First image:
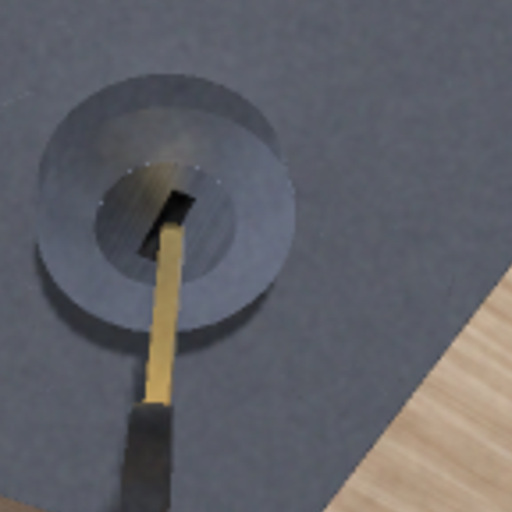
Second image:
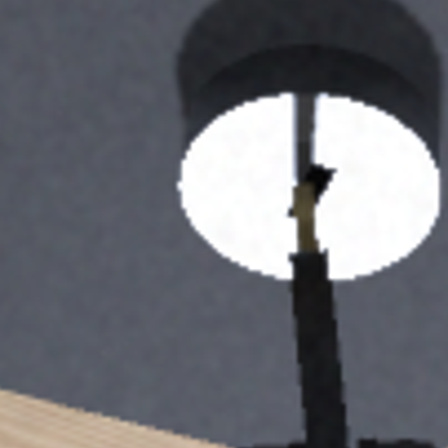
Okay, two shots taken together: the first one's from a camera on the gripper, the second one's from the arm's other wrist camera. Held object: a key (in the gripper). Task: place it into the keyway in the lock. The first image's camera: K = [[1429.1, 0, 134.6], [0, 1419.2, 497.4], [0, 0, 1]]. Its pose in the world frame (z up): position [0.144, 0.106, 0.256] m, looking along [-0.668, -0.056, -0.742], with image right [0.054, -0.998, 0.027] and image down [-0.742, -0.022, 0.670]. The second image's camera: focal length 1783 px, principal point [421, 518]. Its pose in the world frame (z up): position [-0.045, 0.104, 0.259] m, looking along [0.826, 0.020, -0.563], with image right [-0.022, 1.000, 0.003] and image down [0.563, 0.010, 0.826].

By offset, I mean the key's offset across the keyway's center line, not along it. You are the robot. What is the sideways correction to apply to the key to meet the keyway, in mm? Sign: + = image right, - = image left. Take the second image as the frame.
+0.7 mm
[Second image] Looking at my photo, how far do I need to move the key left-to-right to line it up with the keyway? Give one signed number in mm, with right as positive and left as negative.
+0.7 mm
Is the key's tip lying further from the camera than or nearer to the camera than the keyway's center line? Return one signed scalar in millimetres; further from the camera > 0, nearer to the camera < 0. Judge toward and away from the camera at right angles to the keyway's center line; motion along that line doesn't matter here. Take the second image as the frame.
-0.3
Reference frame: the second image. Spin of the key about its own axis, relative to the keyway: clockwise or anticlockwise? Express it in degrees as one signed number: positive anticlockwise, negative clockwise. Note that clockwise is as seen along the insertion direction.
+26
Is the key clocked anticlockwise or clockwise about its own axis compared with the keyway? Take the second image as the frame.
anticlockwise
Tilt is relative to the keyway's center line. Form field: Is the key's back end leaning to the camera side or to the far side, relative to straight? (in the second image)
The back end leans 16° to the camera side.
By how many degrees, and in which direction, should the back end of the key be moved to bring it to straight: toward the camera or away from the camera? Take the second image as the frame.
16°, away from the camera
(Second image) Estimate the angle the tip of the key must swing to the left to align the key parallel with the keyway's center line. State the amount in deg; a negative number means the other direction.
-4
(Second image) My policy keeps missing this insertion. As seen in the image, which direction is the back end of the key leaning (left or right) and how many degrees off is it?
Right, 4 degrees
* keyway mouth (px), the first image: [165, 226]
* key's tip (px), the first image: [173, 232]
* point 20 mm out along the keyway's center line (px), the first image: [176, 354]
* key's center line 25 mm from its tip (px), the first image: [153, 455]
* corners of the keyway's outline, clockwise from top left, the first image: [172, 188], [196, 198], [159, 263], [136, 253]
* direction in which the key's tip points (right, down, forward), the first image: [0.08, -0.84, 0.53]
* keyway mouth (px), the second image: [310, 193]
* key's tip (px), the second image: [302, 194]
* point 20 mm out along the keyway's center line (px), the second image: [303, 360]
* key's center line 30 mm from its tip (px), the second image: [321, 381]
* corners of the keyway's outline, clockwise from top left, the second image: [313, 161], [338, 169], [308, 223], [284, 216]
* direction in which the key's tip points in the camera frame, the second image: [-0.10, -0.63, 0.77]
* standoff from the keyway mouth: 0.5 mm
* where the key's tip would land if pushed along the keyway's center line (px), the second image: [302, 190]
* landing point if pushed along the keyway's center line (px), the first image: [173, 229]
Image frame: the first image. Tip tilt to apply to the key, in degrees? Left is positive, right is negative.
+7°
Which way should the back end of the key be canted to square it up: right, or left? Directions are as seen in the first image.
It should be canted right.
